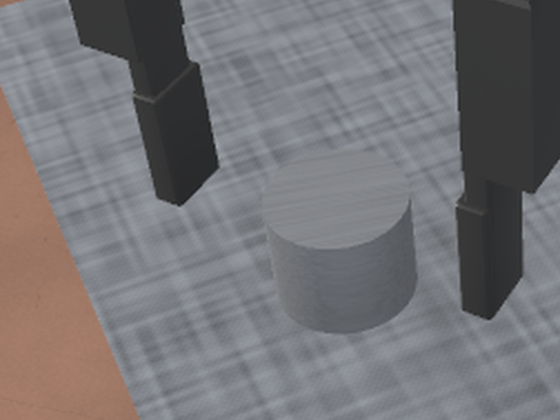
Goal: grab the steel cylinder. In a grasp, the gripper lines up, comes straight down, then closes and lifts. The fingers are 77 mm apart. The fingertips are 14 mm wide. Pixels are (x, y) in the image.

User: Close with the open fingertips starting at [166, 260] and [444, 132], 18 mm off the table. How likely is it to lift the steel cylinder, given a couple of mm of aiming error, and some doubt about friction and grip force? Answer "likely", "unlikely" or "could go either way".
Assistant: could go either way
